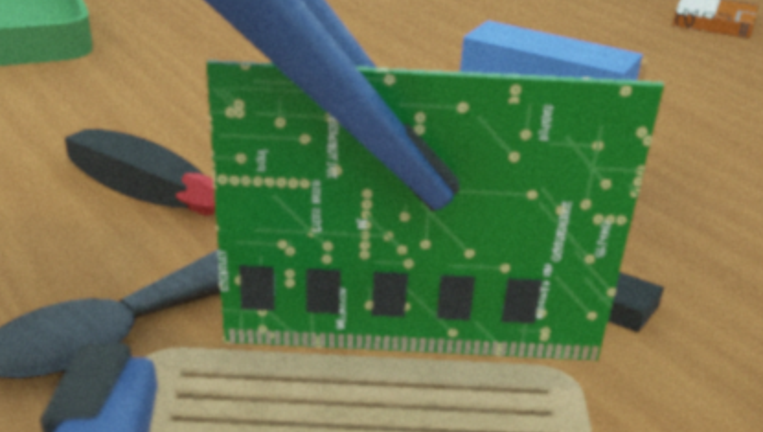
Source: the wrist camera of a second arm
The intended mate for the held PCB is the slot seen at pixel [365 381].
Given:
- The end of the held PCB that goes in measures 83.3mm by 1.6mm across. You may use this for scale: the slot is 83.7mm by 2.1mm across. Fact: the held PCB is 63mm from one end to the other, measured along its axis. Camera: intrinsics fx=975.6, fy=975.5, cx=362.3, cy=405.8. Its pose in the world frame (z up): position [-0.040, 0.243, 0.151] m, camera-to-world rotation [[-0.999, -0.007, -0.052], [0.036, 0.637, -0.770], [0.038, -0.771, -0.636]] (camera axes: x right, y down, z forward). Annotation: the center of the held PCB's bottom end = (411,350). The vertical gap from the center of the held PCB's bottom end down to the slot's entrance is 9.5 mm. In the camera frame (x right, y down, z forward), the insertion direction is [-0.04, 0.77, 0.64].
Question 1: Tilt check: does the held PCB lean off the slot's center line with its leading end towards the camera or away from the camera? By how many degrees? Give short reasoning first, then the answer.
If it were straight, the held PCB would be seen about 54° from end-on
It's seen about 54° from end-on
Its back end leans 54 - 54 = 0°
Answer: 0 deg

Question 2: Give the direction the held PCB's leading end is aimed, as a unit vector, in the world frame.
[0.00, 0.00, -1.00]

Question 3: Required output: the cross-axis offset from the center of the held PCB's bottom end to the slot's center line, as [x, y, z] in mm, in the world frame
[9.7, -0.8, 0.0]

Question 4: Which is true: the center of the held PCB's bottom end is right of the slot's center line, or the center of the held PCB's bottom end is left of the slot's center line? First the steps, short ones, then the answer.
Leading end at (411,350), slot at (365,381)
Gap along the axis ≈ 9.5 mm
Pushed straight in, it lands at (408,383)
Its miss has a component of 42.4 px right
Scale that way ≈ 4.37 px/mm
Offset = 42.4 / 4.37 = 9.7 mm
Answer: right

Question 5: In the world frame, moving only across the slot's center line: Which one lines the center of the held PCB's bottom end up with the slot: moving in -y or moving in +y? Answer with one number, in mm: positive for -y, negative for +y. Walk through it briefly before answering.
Move right ≈ -9.7 mm, along [-1.00, 0.10, 0.00]
Move away from the camera ≈ -0.2 mm, along [-0.10, -1.00, 0.00]
y: -9.7 × 0.1 + -0.2 × -1.0 = -0.8 mm
Answer: 0.8

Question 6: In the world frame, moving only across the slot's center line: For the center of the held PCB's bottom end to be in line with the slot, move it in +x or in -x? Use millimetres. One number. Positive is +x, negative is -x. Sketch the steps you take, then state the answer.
Move right ≈ -9.7 mm, along [-1.00, 0.10, 0.00]
Move away from the camera ≈ -0.2 mm, along [-0.10, -1.00, 0.00]
x: -9.7 × -1.0 + -0.2 × -0.1 = 9.7 mm
Answer: 9.7
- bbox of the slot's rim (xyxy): [189, 370, 542, 392]
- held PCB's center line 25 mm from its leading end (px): (419,252)
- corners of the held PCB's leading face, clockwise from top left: (233,339), (588,356), (589,361), (232,343)
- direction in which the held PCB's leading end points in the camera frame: [-0.04, 0.77, 0.64]
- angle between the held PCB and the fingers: 45 deg
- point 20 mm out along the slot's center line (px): (369,308)
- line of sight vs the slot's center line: 52 deg
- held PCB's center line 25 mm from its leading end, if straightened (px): (419,252)
